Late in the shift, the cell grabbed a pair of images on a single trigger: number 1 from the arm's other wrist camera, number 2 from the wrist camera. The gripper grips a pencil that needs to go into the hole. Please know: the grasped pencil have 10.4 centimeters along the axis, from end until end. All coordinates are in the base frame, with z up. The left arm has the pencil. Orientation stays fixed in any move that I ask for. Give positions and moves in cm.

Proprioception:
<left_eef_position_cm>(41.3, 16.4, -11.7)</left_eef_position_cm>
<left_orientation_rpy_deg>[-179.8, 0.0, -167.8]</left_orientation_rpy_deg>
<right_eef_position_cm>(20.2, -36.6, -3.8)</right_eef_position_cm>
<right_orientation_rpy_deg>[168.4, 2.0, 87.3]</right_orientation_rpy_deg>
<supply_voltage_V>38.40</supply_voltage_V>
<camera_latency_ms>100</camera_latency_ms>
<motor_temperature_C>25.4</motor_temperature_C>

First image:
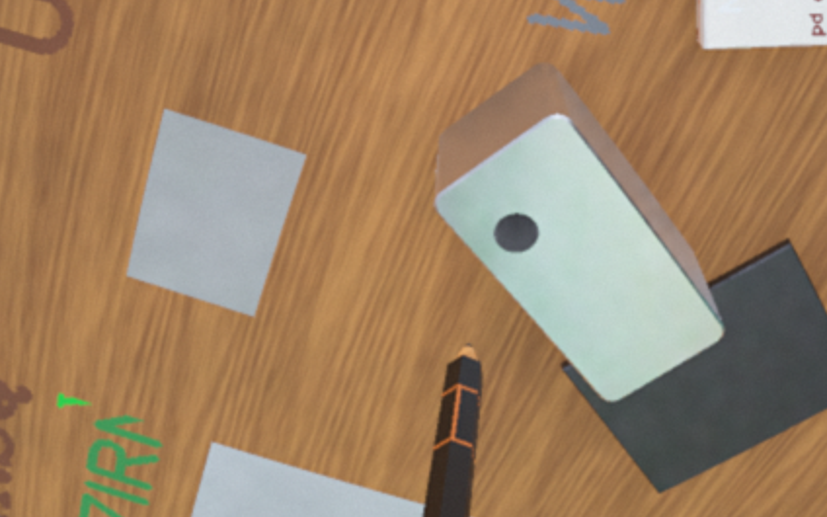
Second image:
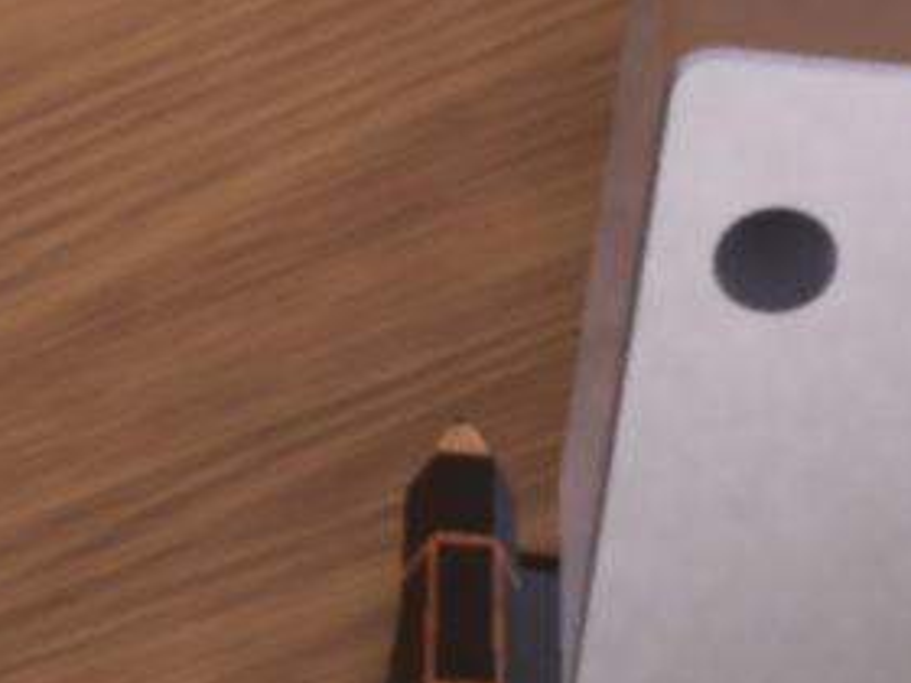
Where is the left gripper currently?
(41.3, 16.4, -11.7)
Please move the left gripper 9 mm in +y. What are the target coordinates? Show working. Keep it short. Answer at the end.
Now at (41.3, 16.4, -11.7)
Move by (0.0, 0.9, 0.0)
x: 41.3 + 0.0 = 41.3
y: 16.4 + 0.9 = 17.3
z: -11.7 + 0.0 = -11.7
Final answer: (41.3, 17.3, -11.7)
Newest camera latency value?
100 ms
